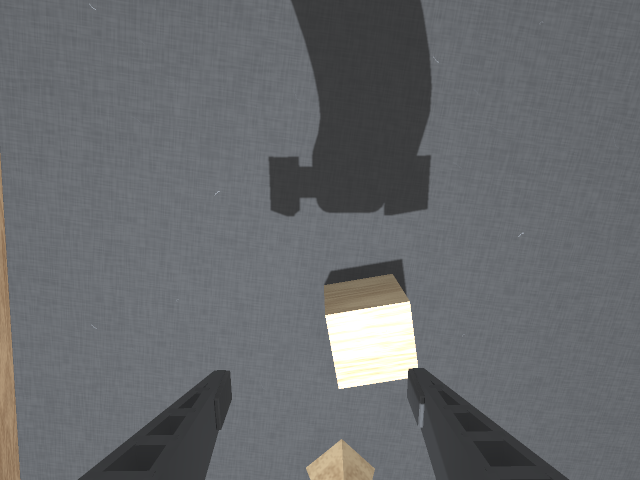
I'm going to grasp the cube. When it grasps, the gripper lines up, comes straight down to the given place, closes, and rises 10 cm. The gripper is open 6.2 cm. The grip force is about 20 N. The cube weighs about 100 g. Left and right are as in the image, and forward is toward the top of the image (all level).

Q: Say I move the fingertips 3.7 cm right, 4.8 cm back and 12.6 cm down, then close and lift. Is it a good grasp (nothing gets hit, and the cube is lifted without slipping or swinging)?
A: Yes

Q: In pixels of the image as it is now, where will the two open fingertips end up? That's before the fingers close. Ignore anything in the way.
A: (326, 335) and (412, 334)
